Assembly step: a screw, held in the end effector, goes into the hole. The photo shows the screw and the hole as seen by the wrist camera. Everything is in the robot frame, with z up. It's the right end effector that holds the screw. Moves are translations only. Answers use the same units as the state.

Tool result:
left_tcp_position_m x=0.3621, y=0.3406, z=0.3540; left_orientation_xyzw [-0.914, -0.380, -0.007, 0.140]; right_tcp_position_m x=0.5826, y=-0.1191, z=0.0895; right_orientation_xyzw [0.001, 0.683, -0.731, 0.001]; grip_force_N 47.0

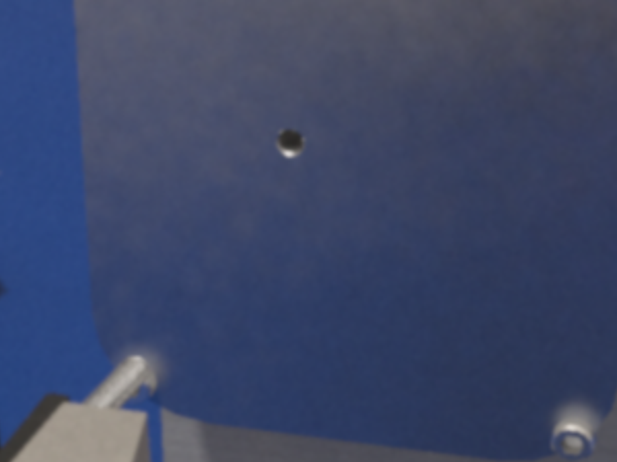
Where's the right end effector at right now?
x=0.5826, y=-0.1191, z=0.0895
